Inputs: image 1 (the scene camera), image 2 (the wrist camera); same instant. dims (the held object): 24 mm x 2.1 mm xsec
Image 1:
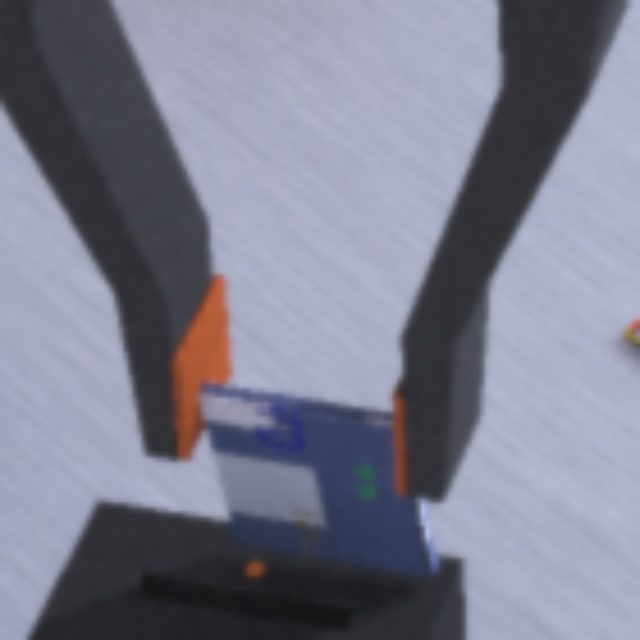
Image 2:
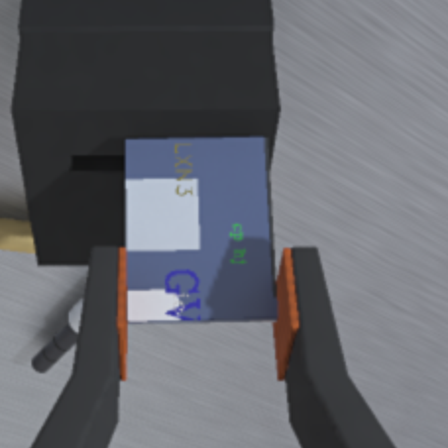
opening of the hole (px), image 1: [242, 599]
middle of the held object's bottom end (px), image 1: [336, 553]
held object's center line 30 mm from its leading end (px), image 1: [306, 414]
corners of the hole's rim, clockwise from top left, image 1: [141, 571], [354, 605], [344, 628], [130, 593]
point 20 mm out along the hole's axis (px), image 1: [231, 468]
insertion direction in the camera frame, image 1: [0.02, 0.77, 0.64]
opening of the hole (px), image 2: [142, 164]
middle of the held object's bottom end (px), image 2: [196, 140]
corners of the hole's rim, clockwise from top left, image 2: [70, 156], [216, 156], [214, 172], [71, 172]
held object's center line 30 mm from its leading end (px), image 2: [202, 309]
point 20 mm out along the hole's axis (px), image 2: [142, 252]
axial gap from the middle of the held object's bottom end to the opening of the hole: 2 mm
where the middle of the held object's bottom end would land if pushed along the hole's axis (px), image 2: [196, 131]
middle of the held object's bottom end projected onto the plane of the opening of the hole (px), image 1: [337, 567]
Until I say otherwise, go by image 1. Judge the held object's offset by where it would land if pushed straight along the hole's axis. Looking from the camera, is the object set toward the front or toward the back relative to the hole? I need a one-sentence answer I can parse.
It is set toward the back.
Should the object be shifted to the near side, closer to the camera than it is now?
Yes
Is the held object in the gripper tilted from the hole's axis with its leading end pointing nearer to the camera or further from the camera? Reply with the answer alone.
further
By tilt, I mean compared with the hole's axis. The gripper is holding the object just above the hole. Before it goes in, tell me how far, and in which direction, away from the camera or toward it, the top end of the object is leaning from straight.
17 degrees, toward the camera
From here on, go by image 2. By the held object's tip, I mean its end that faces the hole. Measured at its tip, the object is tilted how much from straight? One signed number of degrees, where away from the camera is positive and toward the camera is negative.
-18°
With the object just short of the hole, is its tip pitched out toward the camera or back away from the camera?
Out toward the camera
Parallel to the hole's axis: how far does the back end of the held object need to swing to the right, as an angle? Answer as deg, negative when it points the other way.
0
